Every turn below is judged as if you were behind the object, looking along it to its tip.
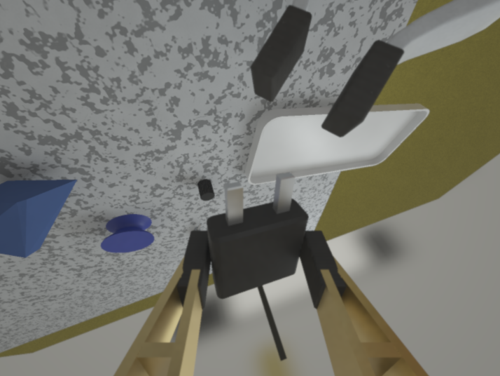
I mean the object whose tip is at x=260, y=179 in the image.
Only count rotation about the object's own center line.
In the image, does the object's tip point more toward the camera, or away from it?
toward
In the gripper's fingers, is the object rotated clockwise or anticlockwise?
clockwise
